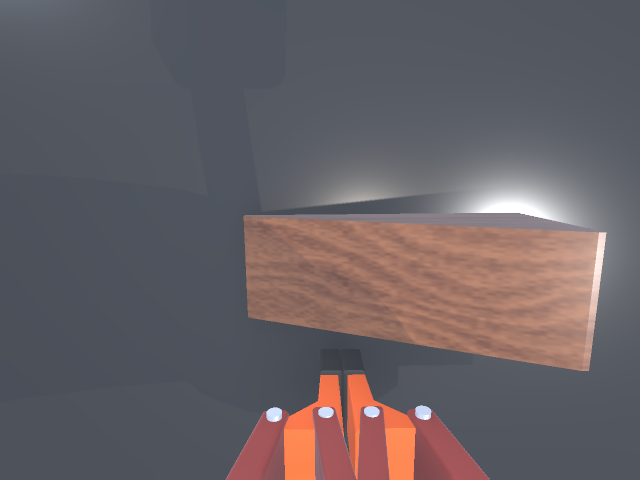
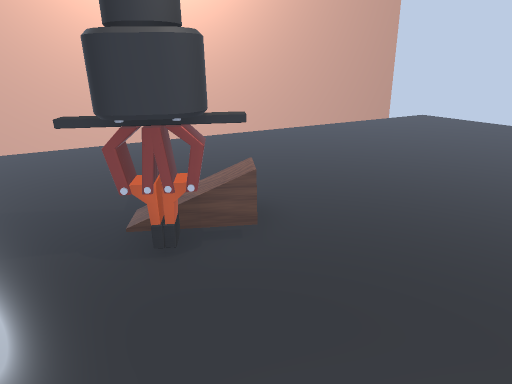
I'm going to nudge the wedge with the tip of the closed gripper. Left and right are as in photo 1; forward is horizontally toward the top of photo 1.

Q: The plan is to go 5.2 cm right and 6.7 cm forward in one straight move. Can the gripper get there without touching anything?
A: No
